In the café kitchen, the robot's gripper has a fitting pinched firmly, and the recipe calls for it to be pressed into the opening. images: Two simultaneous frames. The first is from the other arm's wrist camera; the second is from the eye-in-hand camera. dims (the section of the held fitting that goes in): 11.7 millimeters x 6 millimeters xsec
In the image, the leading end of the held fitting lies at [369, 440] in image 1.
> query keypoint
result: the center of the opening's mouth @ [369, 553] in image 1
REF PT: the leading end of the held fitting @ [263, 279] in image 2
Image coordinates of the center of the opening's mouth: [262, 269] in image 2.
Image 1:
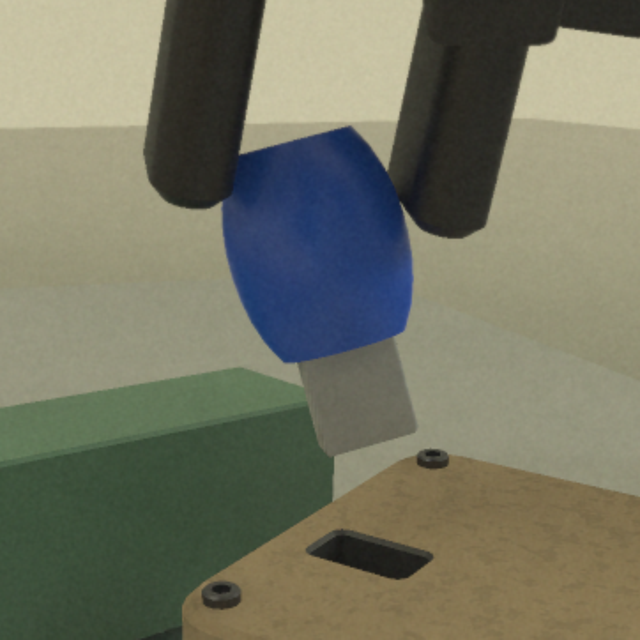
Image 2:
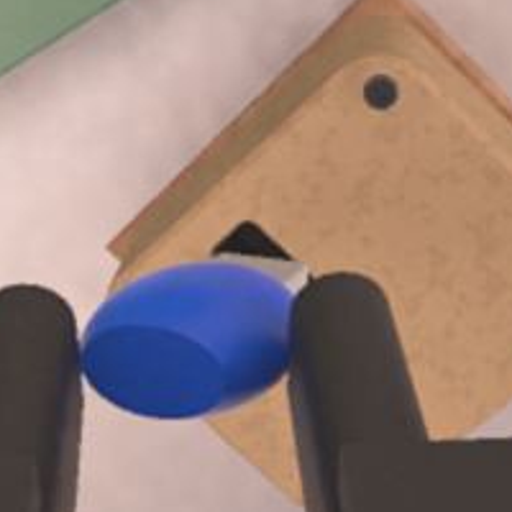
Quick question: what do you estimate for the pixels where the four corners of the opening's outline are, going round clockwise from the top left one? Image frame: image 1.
[305, 551], [339, 529], [433, 555], [401, 579]
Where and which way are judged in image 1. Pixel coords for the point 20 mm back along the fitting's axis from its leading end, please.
[328, 283]
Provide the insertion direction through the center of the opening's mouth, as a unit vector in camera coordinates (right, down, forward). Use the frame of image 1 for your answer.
[0.03, 0.98, 0.20]
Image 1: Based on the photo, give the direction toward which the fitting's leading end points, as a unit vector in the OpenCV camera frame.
[0.26, 0.97, 0.03]
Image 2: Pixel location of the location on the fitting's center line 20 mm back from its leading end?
[212, 322]
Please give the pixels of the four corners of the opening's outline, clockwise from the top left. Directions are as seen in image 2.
[209, 254], [247, 220], [316, 284], [277, 317]
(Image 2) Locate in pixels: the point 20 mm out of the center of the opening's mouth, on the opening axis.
[248, 339]
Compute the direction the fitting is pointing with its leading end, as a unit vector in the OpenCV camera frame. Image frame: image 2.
[0.36, -0.16, 0.92]
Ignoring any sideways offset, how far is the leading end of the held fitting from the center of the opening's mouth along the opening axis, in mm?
12.6 mm
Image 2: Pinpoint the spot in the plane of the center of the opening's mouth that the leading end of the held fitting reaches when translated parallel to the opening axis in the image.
[271, 239]
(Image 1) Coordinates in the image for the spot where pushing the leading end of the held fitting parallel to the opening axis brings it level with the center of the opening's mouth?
[369, 536]
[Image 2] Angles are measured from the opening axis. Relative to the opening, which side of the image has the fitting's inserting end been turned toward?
Right
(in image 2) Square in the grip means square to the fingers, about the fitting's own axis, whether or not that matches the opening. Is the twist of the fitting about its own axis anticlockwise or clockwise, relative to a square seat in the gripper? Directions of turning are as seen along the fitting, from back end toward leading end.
Clockwise
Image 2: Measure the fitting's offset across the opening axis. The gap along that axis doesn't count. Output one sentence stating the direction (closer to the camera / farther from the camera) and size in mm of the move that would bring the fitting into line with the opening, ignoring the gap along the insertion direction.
Move it 4.7 mm farther from the camera.
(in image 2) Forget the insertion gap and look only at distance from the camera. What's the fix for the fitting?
Move it away from the camera.
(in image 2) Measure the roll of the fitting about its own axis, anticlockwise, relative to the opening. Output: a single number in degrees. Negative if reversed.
+44
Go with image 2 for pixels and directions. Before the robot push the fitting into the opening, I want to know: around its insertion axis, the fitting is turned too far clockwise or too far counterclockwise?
Too far counterclockwise
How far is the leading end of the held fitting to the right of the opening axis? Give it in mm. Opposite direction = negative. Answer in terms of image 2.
+0.4
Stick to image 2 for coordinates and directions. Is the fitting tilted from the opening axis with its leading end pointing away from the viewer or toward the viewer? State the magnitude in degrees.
9° away
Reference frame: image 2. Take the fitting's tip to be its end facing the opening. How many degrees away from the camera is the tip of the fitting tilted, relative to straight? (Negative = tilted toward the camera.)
9°
